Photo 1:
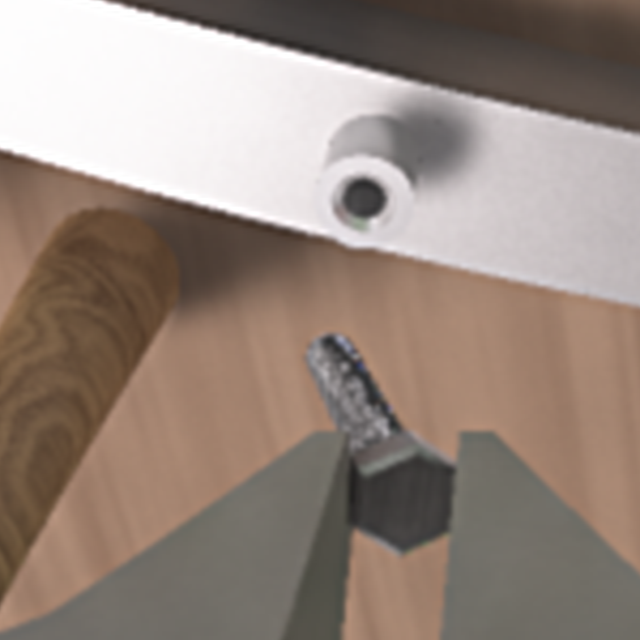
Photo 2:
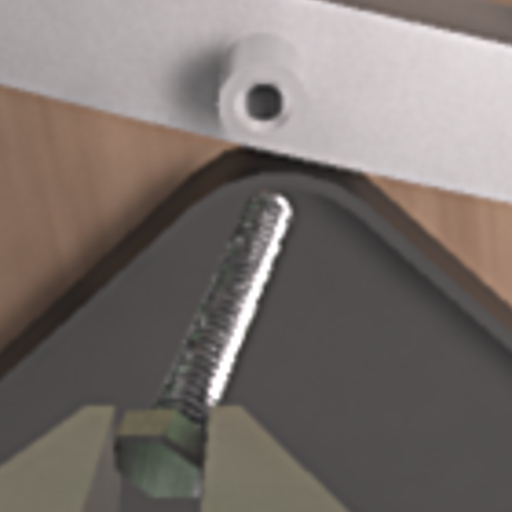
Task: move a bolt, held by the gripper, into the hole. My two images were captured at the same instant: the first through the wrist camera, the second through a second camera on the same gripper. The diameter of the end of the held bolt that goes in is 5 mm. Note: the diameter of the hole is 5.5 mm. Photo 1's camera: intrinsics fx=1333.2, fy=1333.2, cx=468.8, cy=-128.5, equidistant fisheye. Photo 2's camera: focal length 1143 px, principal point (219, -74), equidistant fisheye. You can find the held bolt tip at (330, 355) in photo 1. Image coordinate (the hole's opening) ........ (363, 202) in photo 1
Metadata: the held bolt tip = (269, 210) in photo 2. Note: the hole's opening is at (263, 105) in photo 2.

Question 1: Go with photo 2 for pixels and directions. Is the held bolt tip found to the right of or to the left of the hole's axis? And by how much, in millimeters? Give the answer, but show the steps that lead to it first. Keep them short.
Leading end at (269, 210), hole at (263, 105)
Gap along the axis ≈ 34.1 mm
Pushed straight in, it lands at (263, 100)
Its miss has a component of 0.3 px to the right
Scale that way ≈ 7.55 px/mm
Offset = 0.3 / 7.55 = 0.0 mm
Answer: 0.0 mm
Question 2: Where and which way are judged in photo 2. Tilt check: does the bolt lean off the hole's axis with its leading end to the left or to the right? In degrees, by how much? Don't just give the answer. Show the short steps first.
Leading end at (269, 210)
30 mm back along its center line: (179, 418)
If it were straight, that would be at (276, 365)
The difference has a component of 102.3 px to the left
At about 12.13 px/mm, that's 102.3 / 12.13 = 8.4 mm
Its tail end leans asin(8.4 / 30) = 16° that way, so its leading end points to the right
Answer: right, 16°
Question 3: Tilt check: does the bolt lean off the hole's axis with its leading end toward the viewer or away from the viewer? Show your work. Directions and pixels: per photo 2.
Leading end at (269, 210)
30 mm back along its center line: (179, 418)
If it were straight, that would be at (276, 365)
The difference has a component of 62.6 px away from the viewer
At about 9.77 px/mm, that's 62.6 / 9.77 = 6.4 mm
Its tail end leans asin(6.4 / 30) = 12° that way, so its leading end points toward the viewer
Answer: toward
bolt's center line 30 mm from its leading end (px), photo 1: (392, 472)
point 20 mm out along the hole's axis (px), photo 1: (346, 281)
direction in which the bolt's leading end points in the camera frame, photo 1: [-0.25, 0.06, 0.97]
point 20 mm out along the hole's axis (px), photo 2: (266, 163)
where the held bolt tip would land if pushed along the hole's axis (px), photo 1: (363, 207)
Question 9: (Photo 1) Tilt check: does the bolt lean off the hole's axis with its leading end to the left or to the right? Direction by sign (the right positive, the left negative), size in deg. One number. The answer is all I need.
-12
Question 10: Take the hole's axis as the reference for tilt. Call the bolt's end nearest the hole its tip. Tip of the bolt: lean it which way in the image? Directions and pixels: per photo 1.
Right
